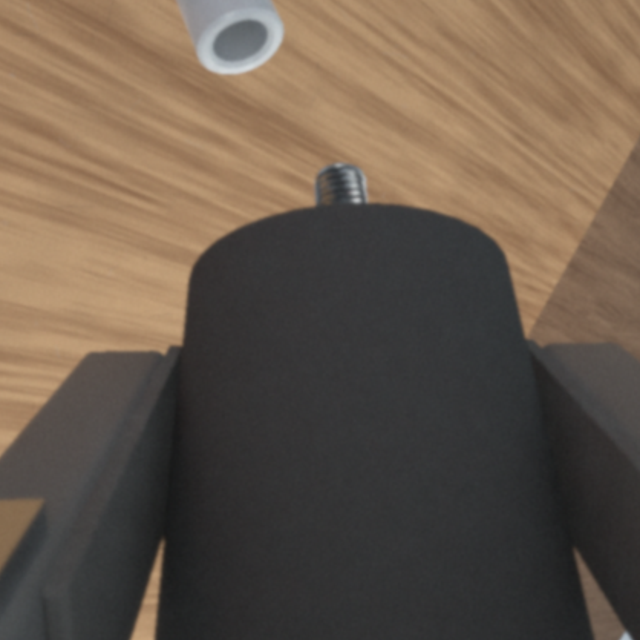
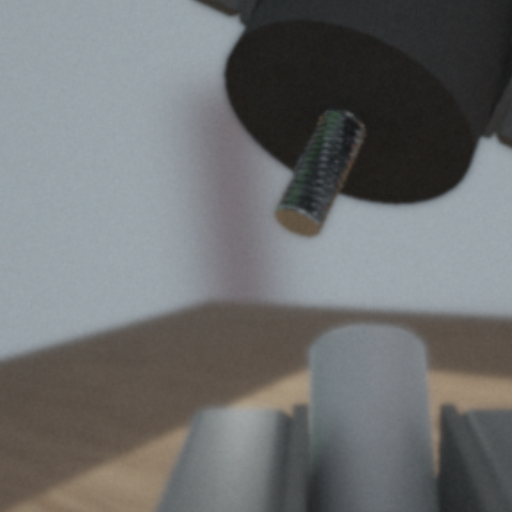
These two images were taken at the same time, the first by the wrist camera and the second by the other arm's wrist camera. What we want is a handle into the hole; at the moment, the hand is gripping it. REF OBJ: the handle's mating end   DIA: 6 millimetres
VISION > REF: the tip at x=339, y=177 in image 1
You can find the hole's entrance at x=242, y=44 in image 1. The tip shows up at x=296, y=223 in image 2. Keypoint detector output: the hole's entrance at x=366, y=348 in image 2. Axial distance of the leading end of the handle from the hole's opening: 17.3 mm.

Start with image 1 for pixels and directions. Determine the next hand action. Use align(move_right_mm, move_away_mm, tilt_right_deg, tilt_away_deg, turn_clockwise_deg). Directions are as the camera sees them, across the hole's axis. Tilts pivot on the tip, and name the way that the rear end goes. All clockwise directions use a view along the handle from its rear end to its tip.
align(-4.1, -7.4, 17, 14, 0)
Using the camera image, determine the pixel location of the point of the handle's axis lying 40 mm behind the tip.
x=365, y=584
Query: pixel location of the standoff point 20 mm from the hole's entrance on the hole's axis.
x=303, y=187
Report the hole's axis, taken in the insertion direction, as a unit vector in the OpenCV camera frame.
[-0.36, -0.84, 0.40]
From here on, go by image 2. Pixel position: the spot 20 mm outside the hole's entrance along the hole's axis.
x=360, y=178
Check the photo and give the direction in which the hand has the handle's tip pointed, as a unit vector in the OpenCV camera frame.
[-0.37, 0.82, -0.44]
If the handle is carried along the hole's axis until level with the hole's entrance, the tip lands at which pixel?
x=293, y=368
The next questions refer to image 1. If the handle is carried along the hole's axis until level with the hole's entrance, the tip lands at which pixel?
x=287, y=65
